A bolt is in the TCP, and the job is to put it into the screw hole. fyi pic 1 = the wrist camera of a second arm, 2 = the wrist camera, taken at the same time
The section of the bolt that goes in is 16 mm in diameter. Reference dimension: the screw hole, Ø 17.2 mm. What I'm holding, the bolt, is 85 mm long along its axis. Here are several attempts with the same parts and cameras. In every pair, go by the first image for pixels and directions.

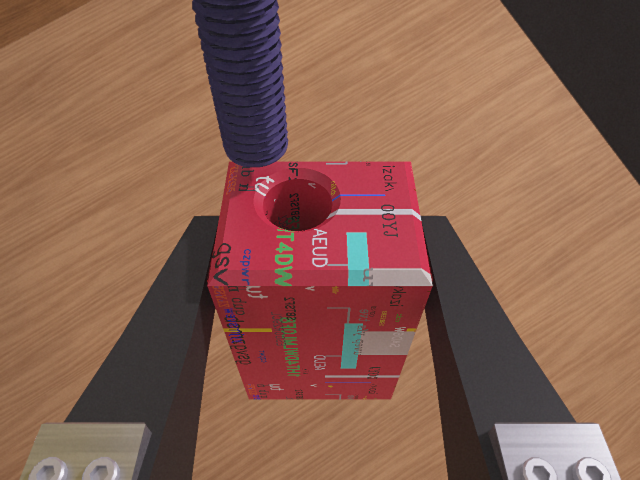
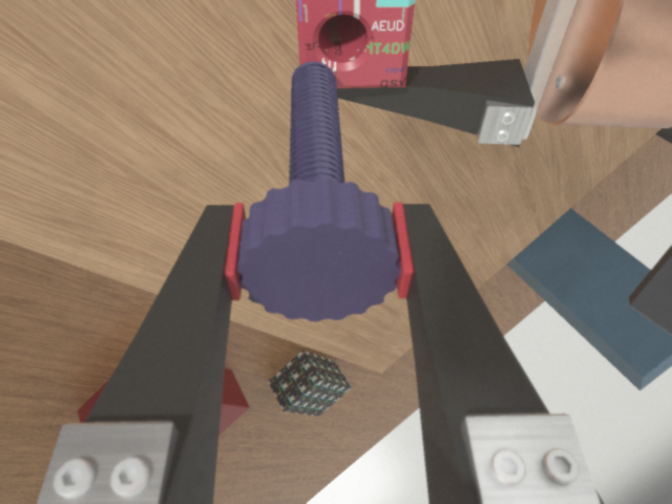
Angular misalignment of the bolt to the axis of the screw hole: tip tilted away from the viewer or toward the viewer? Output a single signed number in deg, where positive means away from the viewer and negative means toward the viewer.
1

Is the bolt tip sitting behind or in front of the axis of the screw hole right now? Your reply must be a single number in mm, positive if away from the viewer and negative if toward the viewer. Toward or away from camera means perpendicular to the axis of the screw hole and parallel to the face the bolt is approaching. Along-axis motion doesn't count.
11.7

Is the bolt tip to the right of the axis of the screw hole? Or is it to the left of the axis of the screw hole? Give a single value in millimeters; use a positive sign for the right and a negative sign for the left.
-8.6

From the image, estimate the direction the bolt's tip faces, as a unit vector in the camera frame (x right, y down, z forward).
[0.00, 0.59, 0.81]

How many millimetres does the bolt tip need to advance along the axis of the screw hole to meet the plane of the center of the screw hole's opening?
7.2 mm

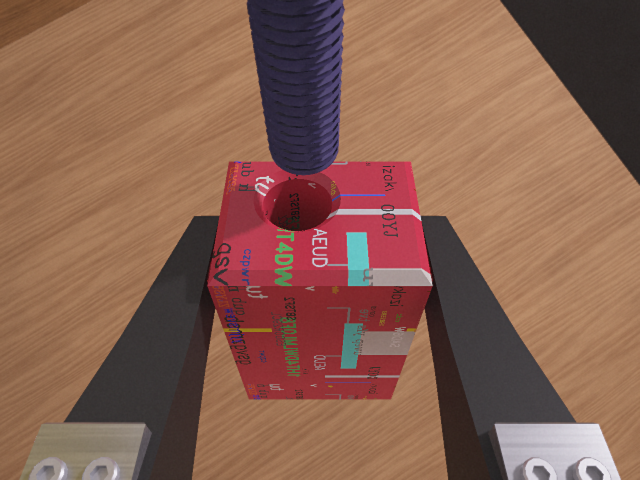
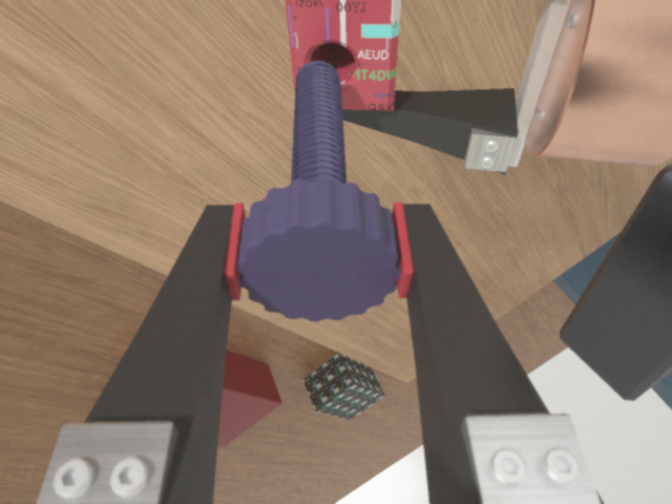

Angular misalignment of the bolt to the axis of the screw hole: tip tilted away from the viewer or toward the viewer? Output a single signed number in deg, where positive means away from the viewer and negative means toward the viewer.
7

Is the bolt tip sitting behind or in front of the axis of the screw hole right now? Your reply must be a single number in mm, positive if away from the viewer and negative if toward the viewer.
3.4

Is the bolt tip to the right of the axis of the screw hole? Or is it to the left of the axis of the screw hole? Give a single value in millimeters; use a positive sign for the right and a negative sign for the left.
2.2

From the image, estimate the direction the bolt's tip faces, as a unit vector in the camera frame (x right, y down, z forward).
[0.01, 0.50, 0.87]

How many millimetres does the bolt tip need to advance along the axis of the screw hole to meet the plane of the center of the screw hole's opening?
12.4 mm
